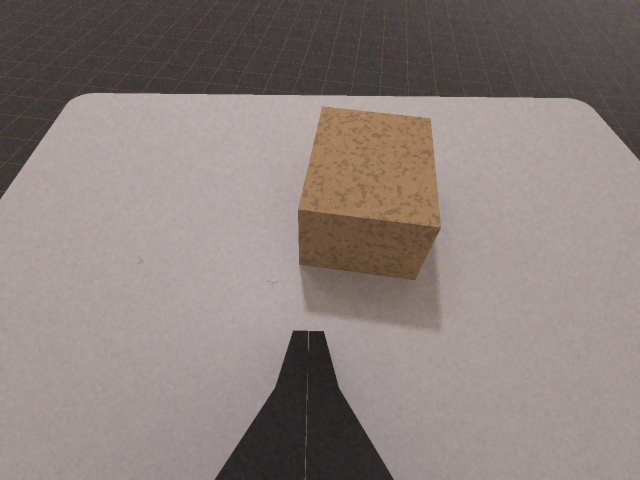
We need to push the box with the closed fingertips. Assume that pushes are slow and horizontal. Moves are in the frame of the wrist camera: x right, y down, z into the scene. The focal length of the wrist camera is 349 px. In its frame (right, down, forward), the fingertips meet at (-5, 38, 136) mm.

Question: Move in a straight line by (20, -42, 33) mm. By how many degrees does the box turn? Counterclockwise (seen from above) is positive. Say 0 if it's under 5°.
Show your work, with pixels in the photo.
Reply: The push goes from (308, 338) to (352, 231).
In the photo, it goes mostly up.
The center of mass is at (366, 189). Projected to the push's height, it's at (362, 210).
The push's line passes through the center of mass.
Pushing up, through the center of mass, slides it with almost no turn.
Answer: 0
